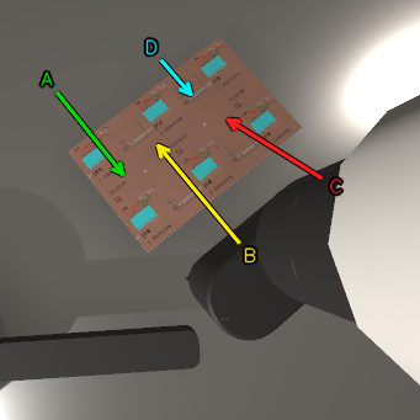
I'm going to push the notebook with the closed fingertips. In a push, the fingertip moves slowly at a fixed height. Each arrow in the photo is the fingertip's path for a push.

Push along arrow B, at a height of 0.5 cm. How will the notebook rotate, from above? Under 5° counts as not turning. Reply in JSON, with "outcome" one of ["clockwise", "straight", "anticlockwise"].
{"outcome": "clockwise"}
